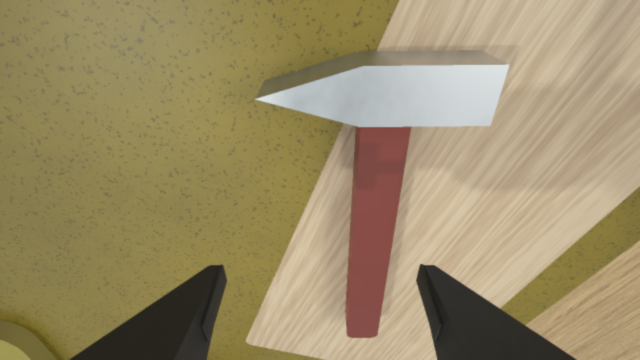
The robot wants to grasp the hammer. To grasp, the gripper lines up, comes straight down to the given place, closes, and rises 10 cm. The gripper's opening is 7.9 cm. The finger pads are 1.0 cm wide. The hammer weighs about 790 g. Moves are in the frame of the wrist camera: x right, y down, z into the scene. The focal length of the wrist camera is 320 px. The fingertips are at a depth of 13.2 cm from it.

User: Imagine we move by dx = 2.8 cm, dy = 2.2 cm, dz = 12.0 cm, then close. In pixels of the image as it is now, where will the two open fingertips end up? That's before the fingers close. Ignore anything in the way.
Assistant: (306, 256) and (406, 255)

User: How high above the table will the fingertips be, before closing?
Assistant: 1.0 cm

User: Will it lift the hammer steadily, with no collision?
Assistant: No

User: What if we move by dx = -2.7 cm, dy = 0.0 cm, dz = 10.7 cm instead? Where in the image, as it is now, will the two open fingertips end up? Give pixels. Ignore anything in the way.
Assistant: (231, 231) and (337, 230)

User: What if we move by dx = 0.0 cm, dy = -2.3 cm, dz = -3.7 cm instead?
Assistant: (188, 231) and (455, 231)

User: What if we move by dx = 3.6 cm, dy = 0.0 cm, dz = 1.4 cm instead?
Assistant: (314, 263) and (487, 262)

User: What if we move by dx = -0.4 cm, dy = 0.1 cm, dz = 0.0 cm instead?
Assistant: (216, 274) and (408, 274)
